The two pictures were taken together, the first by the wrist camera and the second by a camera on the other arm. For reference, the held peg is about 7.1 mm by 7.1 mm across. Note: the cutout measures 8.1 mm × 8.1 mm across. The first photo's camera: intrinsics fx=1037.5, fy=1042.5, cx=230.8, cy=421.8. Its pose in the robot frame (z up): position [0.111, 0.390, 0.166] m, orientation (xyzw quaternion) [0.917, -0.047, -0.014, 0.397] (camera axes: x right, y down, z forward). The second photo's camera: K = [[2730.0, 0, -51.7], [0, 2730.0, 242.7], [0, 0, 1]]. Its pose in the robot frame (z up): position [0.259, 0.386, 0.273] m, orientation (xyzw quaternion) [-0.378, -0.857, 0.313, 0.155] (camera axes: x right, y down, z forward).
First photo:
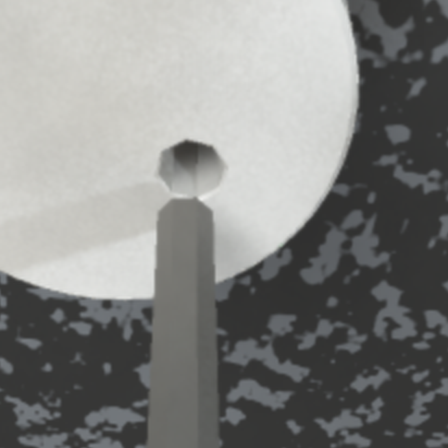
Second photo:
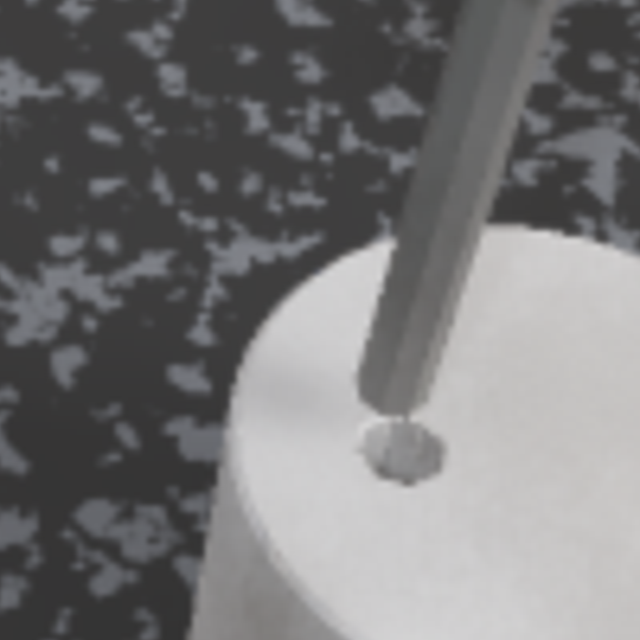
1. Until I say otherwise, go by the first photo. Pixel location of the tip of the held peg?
(185, 221)

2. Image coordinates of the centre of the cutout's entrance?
(191, 171)

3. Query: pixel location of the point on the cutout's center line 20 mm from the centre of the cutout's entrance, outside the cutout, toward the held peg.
(188, 269)

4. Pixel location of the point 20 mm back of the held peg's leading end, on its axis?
(184, 320)

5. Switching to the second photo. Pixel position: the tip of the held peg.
(391, 388)

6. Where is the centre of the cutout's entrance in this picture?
(401, 448)

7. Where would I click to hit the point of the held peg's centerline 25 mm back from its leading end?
(438, 233)

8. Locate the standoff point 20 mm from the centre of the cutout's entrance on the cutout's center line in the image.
(434, 324)

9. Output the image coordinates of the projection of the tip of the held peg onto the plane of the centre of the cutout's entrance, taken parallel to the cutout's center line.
(382, 425)

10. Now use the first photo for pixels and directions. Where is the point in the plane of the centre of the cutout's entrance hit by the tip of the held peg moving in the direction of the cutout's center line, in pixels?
(186, 193)

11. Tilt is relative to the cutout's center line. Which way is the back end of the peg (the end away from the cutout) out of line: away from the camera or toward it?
Toward it

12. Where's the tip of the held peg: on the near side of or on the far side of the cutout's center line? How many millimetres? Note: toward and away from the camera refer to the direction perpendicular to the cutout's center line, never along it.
3.3 mm to the far side

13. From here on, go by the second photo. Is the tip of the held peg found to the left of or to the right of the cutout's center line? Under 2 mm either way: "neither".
Left
